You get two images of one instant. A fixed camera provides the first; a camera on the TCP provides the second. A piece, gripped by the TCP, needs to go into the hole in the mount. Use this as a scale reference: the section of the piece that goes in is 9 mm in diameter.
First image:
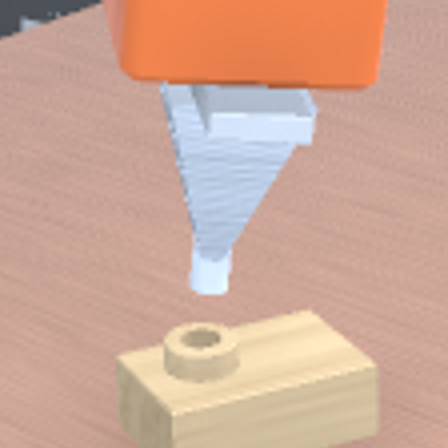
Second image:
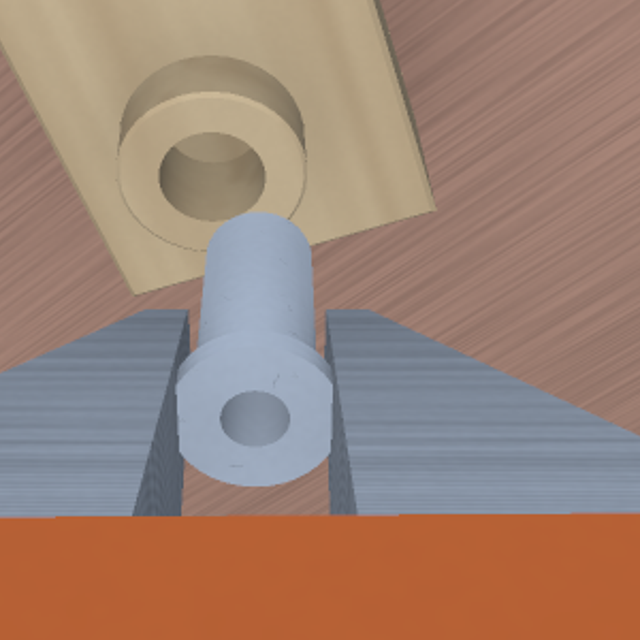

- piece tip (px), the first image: (208, 287)
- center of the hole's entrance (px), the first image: (200, 338)
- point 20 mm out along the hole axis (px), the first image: (197, 264)
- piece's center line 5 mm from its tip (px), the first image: (210, 268)
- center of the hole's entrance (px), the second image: (212, 178)
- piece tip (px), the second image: (259, 258)
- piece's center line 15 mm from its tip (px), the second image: (256, 357)
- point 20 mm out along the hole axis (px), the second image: (210, 310)
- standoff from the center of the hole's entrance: 15.7 mm
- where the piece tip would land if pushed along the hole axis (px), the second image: (255, 159)
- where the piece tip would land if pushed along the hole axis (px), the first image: (210, 345)
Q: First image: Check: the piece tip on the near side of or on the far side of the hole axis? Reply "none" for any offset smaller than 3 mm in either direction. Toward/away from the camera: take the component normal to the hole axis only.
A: near side
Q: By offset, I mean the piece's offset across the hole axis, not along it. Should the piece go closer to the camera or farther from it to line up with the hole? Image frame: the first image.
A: Farther
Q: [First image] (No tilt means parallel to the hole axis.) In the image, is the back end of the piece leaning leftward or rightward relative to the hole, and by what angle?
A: Rightward, 8°
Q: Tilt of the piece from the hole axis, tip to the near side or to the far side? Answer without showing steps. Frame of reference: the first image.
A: near side
